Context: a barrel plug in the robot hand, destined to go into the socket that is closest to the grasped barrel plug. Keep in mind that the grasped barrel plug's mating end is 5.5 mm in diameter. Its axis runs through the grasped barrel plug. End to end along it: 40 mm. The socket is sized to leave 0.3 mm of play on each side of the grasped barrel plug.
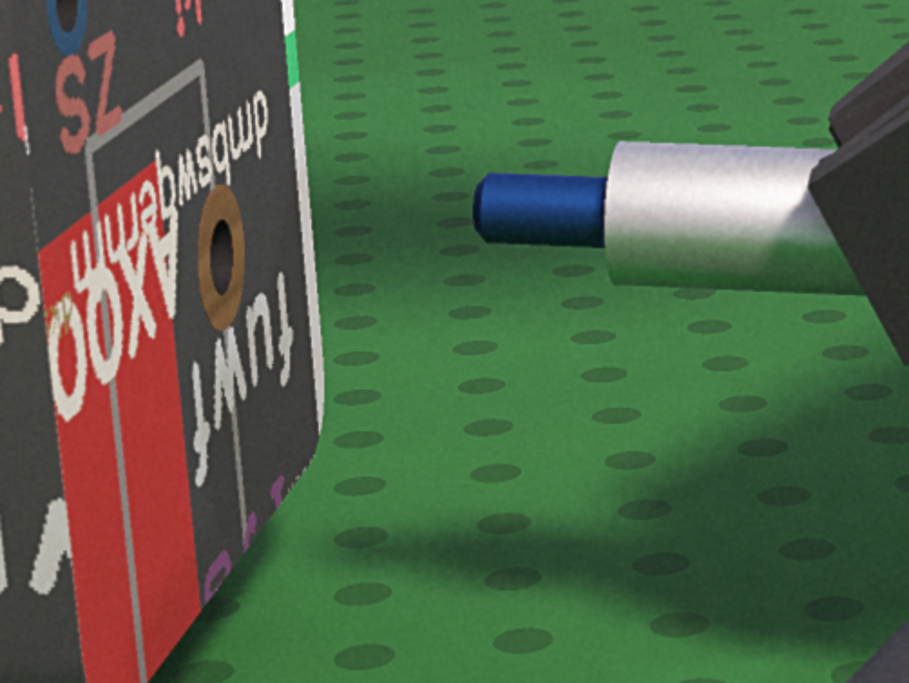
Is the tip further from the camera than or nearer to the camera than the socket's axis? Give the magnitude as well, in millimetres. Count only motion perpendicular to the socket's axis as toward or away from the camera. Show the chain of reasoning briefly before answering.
Tip at (478, 207), socket at (221, 257)
Gap along the axis ≈ 21.7 mm
Pushed straight in, it lands at (208, 210)
Its miss has a component of 12.8 px nearer to the camera
Scale that way ≈ 4.02 px/mm
Offset = 12.8 / 4.02 = 3.2 mm
=> nearer, 3.2 mm

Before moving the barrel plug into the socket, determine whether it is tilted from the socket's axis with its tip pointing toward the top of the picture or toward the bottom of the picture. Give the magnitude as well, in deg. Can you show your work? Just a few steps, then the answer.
Tip at (478, 207)
20 mm back along its center line: (733, 217)
If it were straight, that would be at (733, 204)
The difference has a component of 13.7 px toward the bottom of the picture
At about 13.07 px/mm, that's 13.7 / 13.07 = 1.0 mm
Its rear end leans asin(1.0 / 20) = 3° that way, so its tip points toward the top of the picture
=> up, 3°
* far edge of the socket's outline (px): (233, 256)
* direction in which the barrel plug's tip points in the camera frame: [-0.99, -0.03, 0.13]
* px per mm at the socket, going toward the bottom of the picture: 12.6
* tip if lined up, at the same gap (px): (487, 254)
